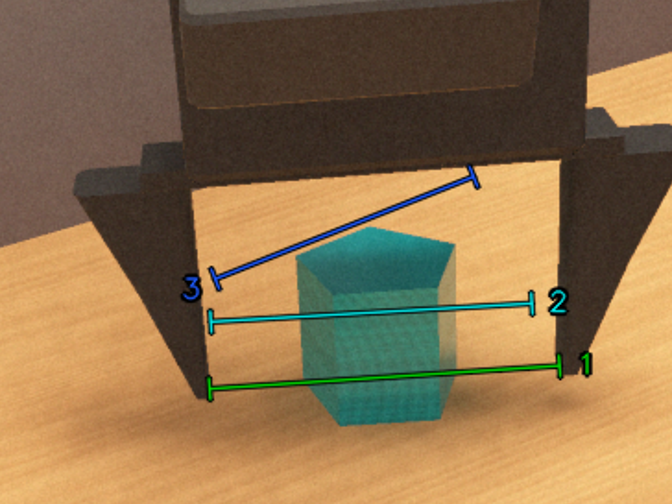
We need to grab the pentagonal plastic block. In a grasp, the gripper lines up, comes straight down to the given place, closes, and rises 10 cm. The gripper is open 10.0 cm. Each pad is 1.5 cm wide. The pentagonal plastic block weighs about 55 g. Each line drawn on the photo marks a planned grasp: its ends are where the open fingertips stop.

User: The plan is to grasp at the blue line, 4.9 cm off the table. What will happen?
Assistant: The fingers miss it, and close on air.
